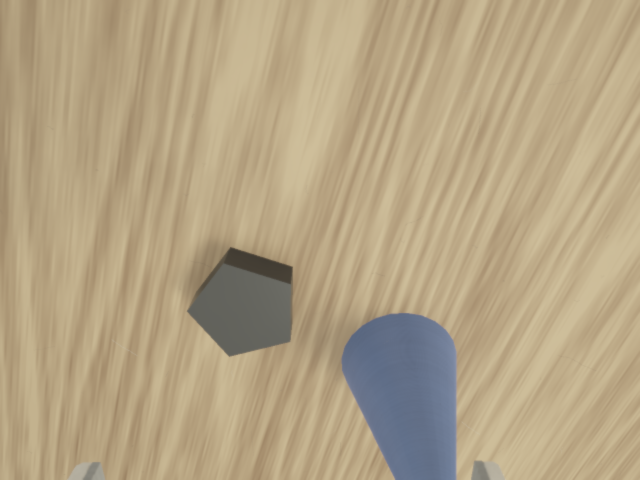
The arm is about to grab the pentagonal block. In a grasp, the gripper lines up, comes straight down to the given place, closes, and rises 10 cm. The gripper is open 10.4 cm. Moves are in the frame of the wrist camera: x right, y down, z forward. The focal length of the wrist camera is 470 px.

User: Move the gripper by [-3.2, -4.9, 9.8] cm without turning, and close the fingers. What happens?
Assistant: It's held firmly, and lifts cleanly.

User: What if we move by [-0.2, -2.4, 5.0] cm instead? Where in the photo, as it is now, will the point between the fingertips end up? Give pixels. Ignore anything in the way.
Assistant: [291, 344]

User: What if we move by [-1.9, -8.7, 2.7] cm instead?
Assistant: [235, 174]

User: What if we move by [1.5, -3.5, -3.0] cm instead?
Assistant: [348, 376]

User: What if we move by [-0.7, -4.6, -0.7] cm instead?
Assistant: [259, 311]
